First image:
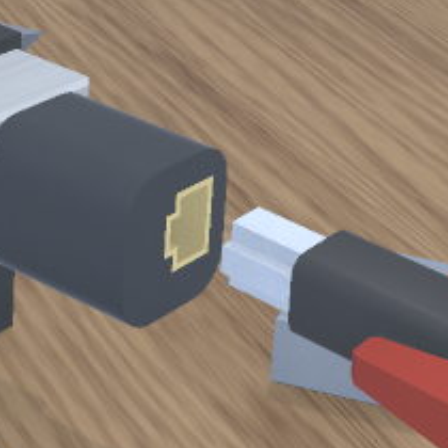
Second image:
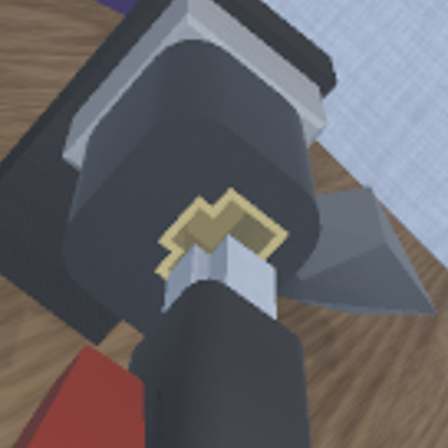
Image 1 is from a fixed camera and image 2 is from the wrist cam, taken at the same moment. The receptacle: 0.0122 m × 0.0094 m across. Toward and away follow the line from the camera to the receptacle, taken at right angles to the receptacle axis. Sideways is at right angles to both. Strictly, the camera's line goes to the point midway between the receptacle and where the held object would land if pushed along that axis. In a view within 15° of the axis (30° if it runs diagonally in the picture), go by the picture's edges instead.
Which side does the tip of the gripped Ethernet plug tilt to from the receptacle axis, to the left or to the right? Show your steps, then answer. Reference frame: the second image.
Tip at [219, 286]
20 mm back along its center line: [215, 381]
If it were straight, that would be at [221, 382]
The difference has a component of 5.8 px to the left
At about 10.12 px/mm, that's 5.8 / 10.12 = 0.6 mm
Its rear end leans asin(0.6 / 20) = 2° that way, so its tip points to the right
Answer: Right

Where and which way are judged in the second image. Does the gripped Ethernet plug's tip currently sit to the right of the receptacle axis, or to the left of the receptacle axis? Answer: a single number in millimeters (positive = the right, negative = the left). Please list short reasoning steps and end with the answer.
Tip at [219, 286], receptacle at [221, 252]
Gap along the axis ≈ 11.2 mm
Pushed straight in, it lands at [219, 243]
Its miss has a component of 2.3 px to the left
Scale that way ≈ 8.21 px/mm
Offset = 2.3 / 8.21 = 0.3 mm
Answer: -0.3

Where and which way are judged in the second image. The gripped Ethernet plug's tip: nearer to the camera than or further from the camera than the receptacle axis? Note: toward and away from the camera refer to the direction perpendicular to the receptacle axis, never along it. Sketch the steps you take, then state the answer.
The second image: tip at [219, 286], receptacle at [221, 252]
The first image: tip at [242, 244], receptacle at [192, 223]
Let g be the gap along the axis, d the offset away from the second image's camera, and s the offset to the right in the second image
s ≈ -0.3 mm
In the second image it looks 3.8 mm out along the axis: 0.44 g + 0.9 d = 3.8
In the first image it looks 8.8 mm out along the axis: 0.84 g + 0.52 d + 0.14 s = 8.8
Solving: g = 11.3 mm, d = -1.3 mm
Answer: Nearer

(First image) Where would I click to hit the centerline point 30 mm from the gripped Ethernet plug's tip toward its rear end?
[393, 316]

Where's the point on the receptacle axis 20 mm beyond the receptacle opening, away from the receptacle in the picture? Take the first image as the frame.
[289, 265]

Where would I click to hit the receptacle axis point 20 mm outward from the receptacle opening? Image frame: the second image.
[223, 335]

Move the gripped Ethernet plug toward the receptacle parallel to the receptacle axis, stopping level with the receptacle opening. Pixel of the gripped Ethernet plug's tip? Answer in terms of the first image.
[188, 221]
